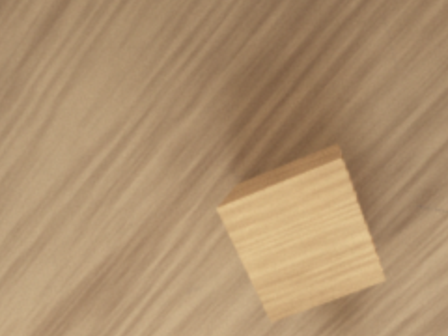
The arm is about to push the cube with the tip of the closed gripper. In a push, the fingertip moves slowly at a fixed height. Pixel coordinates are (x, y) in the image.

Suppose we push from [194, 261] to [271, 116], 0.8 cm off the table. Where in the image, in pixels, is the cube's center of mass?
[305, 229]

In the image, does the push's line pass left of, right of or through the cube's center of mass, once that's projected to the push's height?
Left of it

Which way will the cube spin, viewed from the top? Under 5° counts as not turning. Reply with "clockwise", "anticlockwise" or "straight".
clockwise
